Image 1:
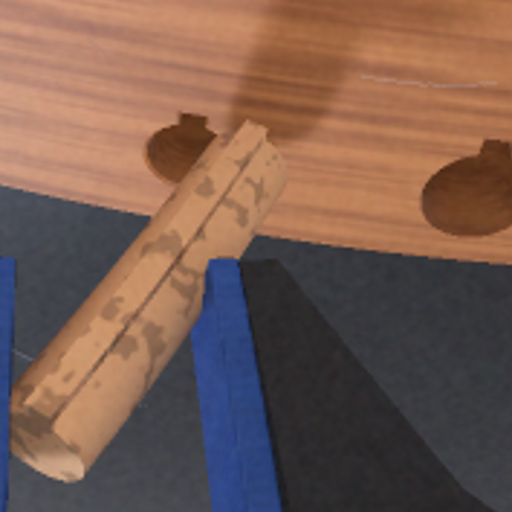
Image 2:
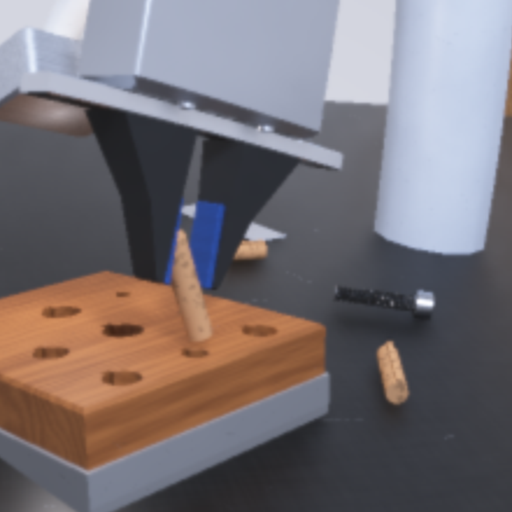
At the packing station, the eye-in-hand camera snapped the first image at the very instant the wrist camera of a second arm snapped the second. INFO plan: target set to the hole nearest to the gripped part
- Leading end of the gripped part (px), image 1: (247, 165)
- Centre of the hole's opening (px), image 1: (188, 158)
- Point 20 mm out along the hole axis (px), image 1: (148, 312)
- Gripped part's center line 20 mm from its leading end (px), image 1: (142, 310)
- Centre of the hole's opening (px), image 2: (195, 352)
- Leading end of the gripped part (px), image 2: (199, 334)
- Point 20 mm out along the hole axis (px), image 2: (193, 290)
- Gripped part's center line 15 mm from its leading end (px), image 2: (188, 294)
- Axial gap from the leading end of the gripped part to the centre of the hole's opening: 4 mm
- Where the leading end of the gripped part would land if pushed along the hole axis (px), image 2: (200, 345)
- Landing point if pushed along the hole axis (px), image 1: (251, 139)
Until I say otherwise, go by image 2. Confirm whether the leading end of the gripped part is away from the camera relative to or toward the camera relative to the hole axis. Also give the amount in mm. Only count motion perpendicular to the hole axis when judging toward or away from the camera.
7 mm away
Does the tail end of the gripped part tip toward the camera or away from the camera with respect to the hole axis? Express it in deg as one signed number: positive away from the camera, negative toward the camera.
-13
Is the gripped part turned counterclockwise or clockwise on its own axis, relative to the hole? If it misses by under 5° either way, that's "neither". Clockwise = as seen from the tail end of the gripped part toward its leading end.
neither
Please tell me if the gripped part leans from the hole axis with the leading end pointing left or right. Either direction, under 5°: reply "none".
Right
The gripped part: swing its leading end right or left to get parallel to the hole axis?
Left
